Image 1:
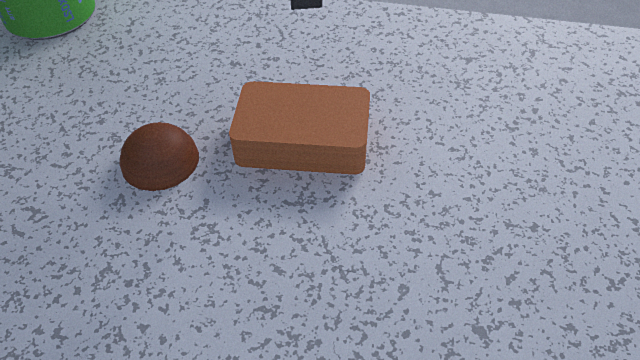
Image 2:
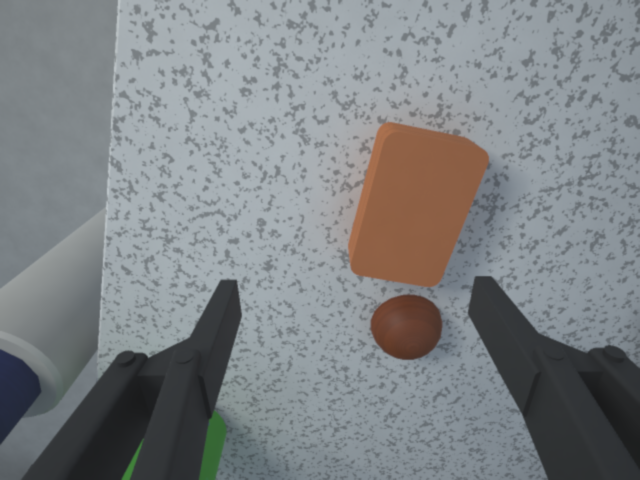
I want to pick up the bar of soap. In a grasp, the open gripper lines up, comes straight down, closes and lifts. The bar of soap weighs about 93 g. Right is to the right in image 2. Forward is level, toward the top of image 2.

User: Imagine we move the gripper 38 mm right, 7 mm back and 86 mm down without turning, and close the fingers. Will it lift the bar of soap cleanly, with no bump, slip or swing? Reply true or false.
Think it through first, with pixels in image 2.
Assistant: Open fingertips: [337, 218] and [484, 215]
Their height above the table: 19 mm
Way in: clear.
The fingers overlap it by 6 mm from their tips.
Width at the pads: 59 mm
Once gripped, the pads press on it about 10° from head-on.
Weight: about 93 g
Center of mass: [410, 208], 2 mm horizontally from the middle of where it's gripped
The pads can hold that.
Answer: true

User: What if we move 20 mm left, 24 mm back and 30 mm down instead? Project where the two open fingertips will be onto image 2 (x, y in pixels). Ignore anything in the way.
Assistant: [212, 300] and [393, 298]

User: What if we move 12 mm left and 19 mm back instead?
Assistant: [212, 338] and [429, 336]
